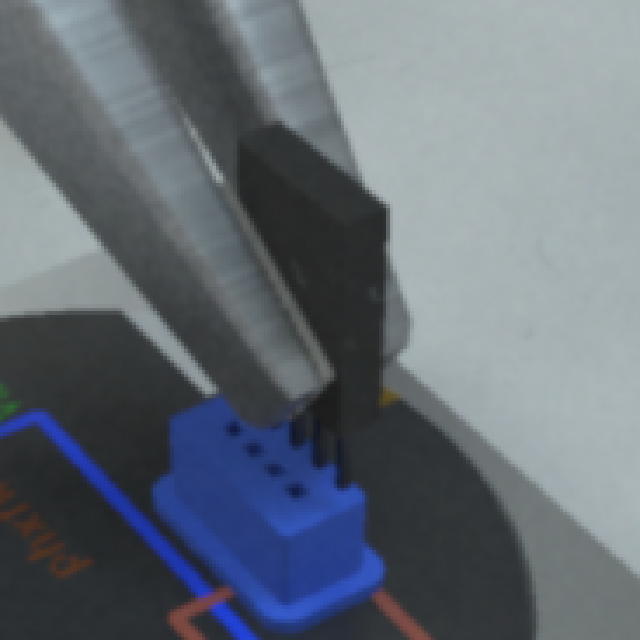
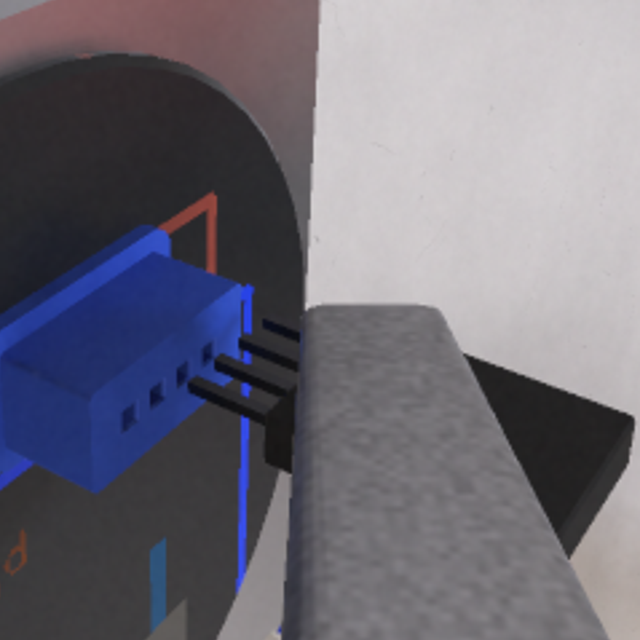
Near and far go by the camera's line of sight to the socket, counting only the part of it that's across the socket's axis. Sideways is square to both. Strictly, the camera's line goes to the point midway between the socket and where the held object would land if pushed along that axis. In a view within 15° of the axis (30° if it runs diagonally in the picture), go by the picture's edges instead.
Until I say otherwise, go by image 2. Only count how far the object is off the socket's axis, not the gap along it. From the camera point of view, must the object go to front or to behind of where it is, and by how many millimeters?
To front, 2.1 mm

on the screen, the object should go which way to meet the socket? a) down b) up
a
